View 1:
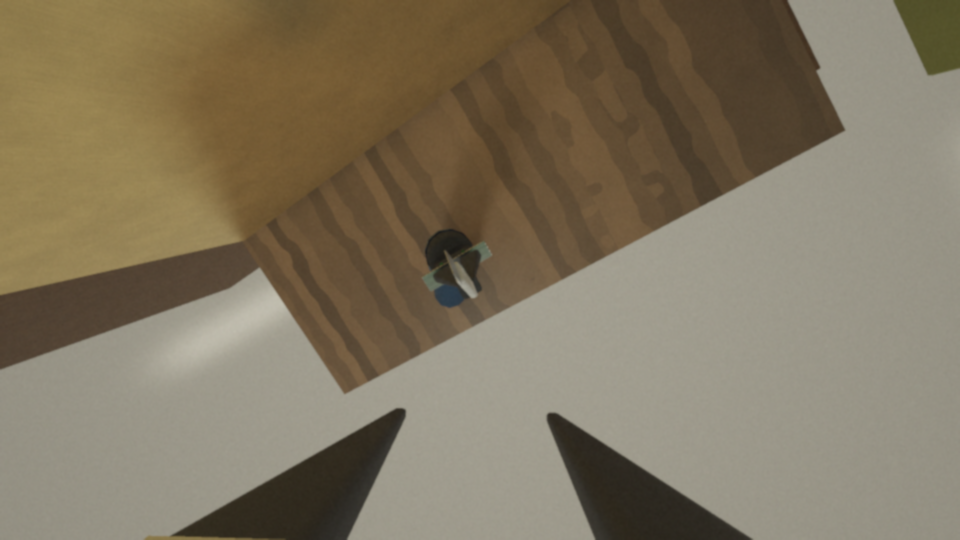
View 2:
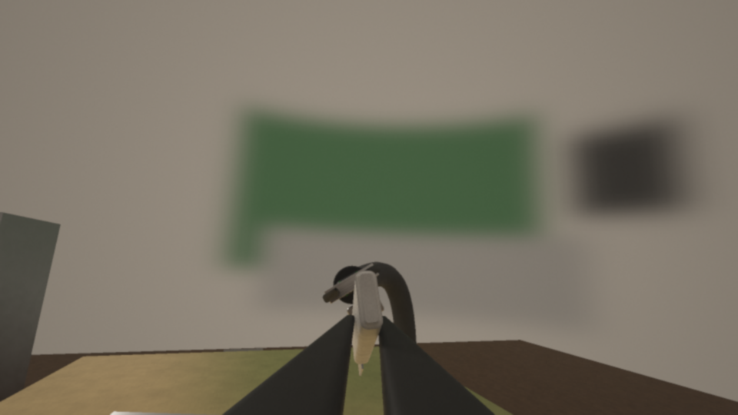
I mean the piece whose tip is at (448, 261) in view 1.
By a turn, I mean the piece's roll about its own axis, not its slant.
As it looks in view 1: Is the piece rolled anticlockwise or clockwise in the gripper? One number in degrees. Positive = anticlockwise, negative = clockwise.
-8.9
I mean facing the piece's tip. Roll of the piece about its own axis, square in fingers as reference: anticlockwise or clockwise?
clockwise
